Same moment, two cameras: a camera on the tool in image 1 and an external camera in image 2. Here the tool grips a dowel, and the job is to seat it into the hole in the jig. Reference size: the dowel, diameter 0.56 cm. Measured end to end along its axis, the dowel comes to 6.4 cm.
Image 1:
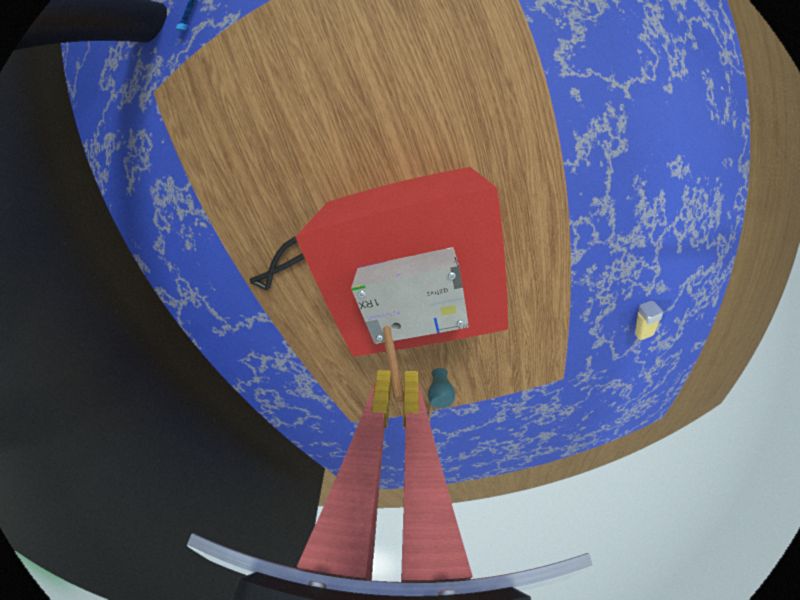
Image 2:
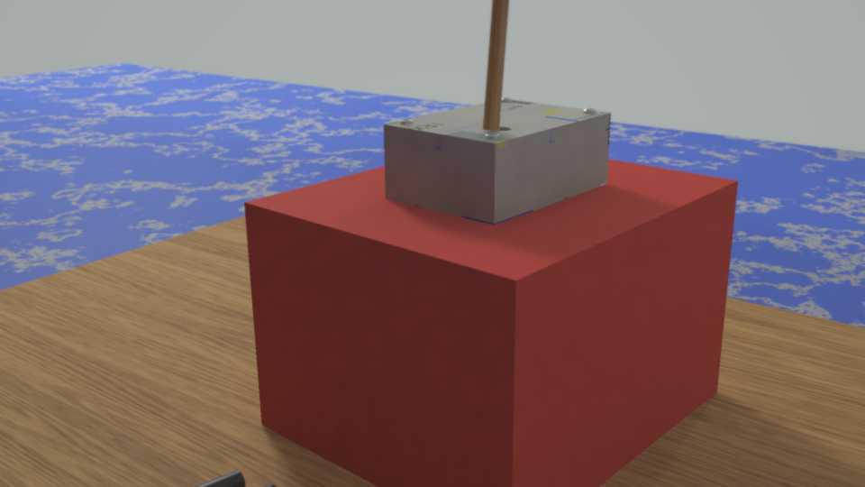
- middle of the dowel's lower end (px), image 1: (386, 329)
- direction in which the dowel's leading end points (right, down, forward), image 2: [-0.07, 0.99, 0.13]
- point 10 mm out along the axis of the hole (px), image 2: (502, 98)
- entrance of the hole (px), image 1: (396, 326)
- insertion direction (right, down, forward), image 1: [0.03, -0.57, 0.82]
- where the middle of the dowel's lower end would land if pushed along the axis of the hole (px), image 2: (490, 132)
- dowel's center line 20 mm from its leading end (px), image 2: (495, 68)
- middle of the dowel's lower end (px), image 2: (490, 130)
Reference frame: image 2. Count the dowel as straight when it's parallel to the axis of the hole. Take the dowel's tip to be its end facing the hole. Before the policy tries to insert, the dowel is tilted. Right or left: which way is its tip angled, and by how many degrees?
Left, 4 degrees
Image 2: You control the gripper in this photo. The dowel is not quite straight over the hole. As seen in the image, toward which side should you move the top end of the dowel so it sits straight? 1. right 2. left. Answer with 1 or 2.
2
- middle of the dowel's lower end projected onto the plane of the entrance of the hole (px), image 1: (386, 328)
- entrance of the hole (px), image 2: (502, 128)
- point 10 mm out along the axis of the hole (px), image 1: (395, 336)
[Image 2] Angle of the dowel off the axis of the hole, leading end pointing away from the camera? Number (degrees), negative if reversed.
-11
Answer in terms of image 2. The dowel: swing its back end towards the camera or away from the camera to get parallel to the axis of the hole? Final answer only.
towards
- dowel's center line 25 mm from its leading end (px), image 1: (390, 352)
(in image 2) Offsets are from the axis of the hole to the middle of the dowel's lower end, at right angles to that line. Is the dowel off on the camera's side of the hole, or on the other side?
the camera's side
